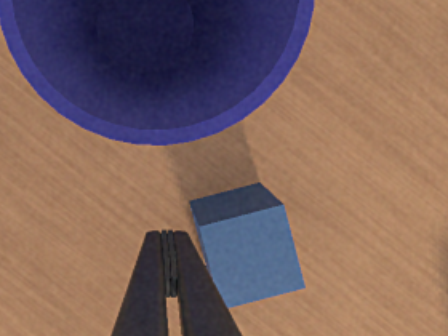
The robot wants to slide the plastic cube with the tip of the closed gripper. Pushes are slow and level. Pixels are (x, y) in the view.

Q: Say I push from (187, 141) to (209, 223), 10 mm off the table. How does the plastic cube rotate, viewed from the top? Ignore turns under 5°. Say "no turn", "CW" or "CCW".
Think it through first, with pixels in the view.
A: In the view, it goes mostly down.
The center of mass is at (242, 240). Projected to the push's height, it's at (238, 234).
The push's line passes left of the center of mass.
Pushing down, left of the center of mass, turns it counterclockwise.
Answer: CCW
